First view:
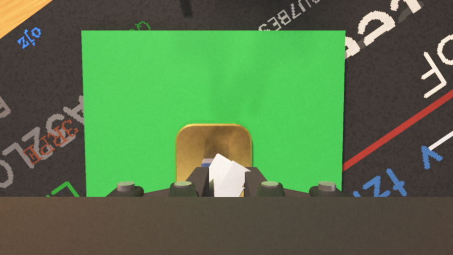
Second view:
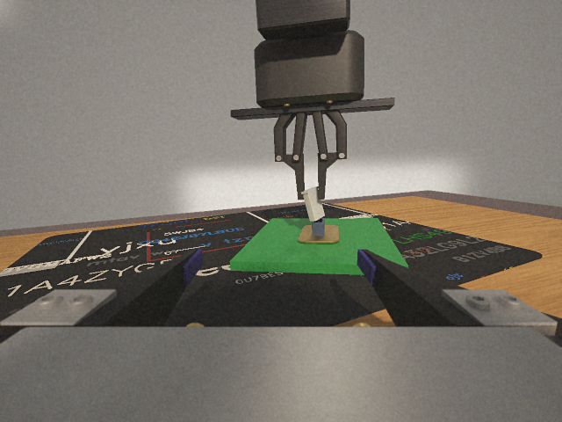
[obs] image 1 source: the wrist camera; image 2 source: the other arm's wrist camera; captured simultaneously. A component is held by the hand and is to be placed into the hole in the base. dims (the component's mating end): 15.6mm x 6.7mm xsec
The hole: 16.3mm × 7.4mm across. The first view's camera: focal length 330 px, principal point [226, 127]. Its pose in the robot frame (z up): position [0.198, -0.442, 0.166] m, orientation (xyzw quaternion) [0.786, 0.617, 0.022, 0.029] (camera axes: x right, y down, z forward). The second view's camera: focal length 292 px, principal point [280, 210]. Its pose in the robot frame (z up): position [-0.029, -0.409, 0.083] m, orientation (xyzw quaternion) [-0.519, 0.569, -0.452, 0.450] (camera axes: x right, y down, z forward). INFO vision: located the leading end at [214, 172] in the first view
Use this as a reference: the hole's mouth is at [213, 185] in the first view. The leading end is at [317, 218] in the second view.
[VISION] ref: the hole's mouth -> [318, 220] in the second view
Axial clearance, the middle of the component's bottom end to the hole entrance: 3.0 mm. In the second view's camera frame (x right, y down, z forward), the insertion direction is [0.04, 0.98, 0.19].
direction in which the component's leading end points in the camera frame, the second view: [0.27, 0.95, 0.15]
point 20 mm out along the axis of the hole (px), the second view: [318, 198]
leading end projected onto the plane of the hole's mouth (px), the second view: [317, 221]
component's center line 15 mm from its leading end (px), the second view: [313, 202]
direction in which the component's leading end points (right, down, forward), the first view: [-0.23, -0.06, 0.97]
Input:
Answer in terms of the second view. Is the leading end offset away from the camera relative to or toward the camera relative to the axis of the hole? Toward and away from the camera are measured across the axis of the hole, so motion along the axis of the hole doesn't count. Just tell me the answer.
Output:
toward
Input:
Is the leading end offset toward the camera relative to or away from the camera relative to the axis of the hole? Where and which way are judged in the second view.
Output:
toward
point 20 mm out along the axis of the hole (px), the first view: [211, 198]
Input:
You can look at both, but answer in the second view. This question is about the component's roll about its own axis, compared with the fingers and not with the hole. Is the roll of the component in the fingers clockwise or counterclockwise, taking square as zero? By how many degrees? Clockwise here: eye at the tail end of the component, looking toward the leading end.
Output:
31 degrees clockwise
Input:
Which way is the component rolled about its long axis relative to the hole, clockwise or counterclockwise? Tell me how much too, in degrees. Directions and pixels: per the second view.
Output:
31 degrees clockwise
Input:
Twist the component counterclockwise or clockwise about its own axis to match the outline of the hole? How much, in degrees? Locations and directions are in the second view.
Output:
31 degrees counterclockwise
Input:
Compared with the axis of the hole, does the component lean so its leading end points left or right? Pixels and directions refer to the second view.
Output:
right
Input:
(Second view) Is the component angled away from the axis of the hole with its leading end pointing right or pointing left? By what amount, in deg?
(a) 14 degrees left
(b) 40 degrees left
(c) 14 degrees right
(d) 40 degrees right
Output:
c
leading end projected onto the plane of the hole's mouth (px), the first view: [214, 171]
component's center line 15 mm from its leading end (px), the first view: [222, 179]
